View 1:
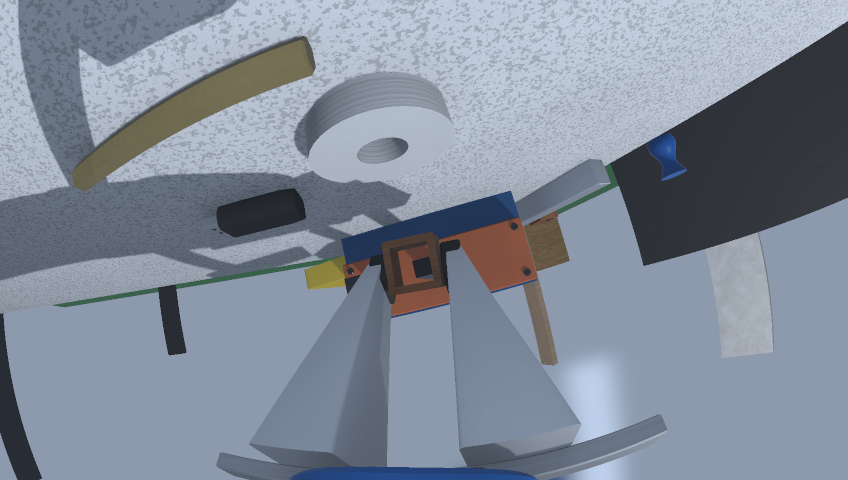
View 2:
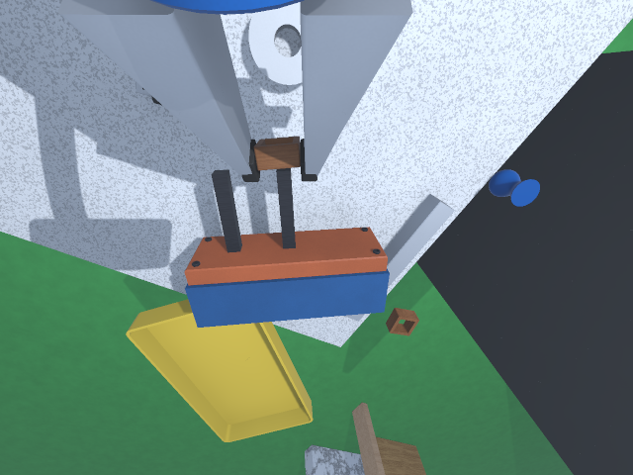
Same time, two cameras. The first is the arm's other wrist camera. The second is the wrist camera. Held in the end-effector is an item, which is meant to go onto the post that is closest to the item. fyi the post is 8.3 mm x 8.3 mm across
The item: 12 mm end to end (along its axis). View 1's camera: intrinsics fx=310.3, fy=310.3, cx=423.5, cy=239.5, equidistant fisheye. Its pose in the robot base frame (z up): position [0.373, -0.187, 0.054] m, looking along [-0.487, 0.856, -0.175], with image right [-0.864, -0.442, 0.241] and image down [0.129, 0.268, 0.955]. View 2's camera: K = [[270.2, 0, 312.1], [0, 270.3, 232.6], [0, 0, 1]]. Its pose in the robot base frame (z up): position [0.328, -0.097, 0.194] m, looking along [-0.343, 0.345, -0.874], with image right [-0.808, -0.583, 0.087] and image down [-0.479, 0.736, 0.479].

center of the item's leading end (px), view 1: (418, 265)
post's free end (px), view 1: (422, 267)
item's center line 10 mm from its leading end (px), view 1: (412, 264)
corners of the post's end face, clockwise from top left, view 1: (411, 261), (428, 256), (433, 273), (416, 278)
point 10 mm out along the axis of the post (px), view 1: (418, 266)
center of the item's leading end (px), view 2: (280, 163)
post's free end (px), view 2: (283, 169)
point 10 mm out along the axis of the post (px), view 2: (282, 151)
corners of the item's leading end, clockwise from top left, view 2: (263, 160), (301, 157), (300, 167), (257, 170)
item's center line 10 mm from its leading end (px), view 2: (278, 145)
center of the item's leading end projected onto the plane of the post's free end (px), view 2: (281, 168)
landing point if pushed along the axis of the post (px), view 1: (419, 265)

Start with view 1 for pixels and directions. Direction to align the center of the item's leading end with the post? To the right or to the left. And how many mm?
right, 1.6 mm

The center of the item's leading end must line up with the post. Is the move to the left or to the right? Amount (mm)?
right, 1.6 mm

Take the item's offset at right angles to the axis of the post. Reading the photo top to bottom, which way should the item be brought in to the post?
Toward the bottom

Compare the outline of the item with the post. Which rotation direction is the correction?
Counterclockwise

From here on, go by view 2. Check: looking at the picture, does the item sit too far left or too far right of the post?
Too far left
